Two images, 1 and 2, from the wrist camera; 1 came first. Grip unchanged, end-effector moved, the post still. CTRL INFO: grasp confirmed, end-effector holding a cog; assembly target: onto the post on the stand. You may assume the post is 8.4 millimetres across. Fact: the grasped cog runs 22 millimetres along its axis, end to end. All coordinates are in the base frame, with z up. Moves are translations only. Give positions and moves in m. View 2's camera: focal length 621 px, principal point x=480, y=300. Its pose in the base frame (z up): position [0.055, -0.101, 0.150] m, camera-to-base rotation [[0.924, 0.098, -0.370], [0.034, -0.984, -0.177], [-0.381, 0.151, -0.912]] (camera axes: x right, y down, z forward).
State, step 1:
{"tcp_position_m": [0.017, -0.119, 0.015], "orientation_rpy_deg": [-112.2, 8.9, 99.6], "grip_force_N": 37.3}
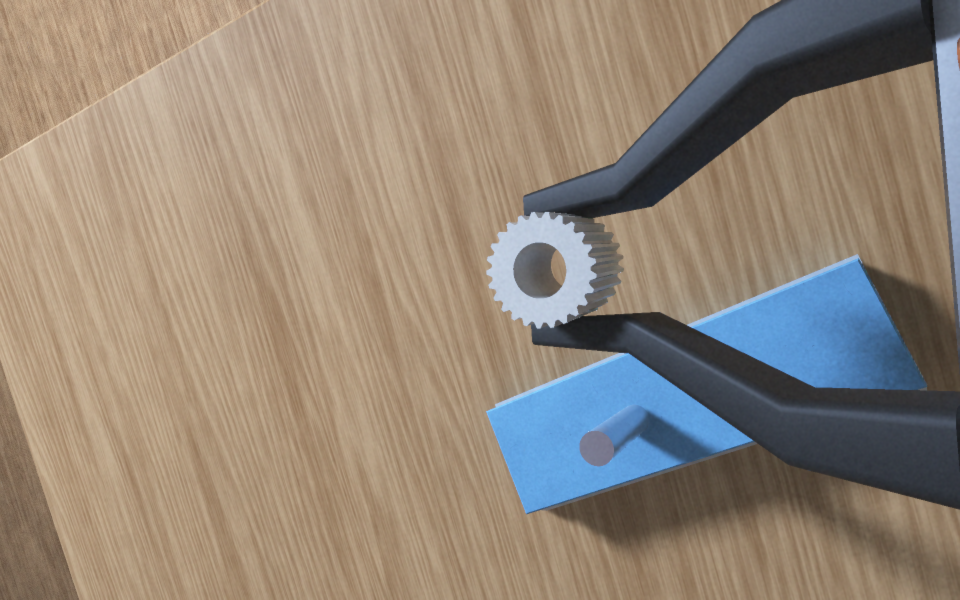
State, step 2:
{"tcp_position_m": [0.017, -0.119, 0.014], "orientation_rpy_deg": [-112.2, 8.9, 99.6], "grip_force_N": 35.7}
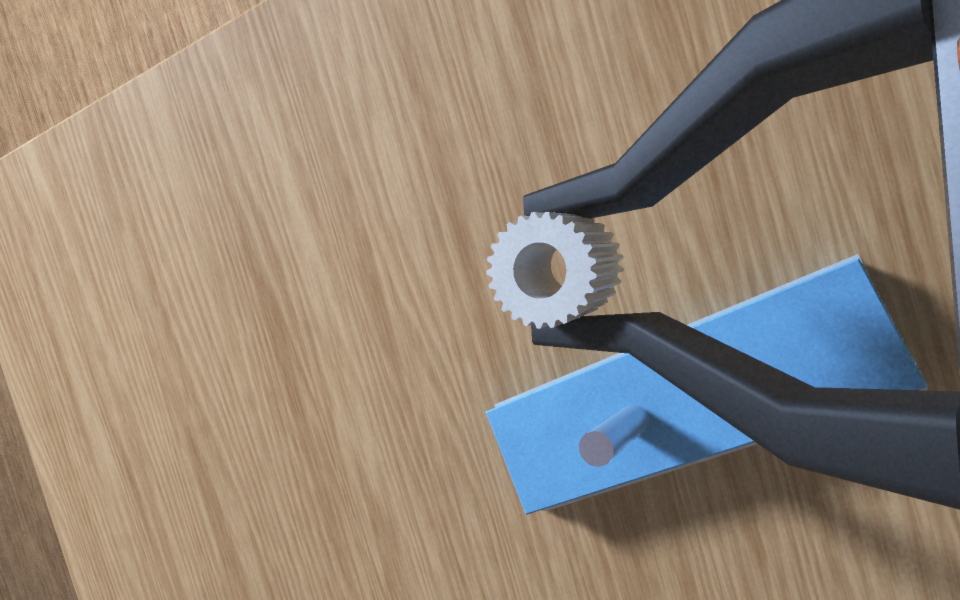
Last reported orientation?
[-112.2, 8.9, 99.6]
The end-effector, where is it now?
[0.017, -0.119, 0.014]
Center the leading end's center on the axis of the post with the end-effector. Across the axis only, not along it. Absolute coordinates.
[0.024, -0.161, 0.021]
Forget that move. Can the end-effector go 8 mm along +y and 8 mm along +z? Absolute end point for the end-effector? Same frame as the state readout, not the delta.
[0.017, -0.111, 0.022]
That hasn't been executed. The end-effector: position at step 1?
[0.017, -0.119, 0.015]
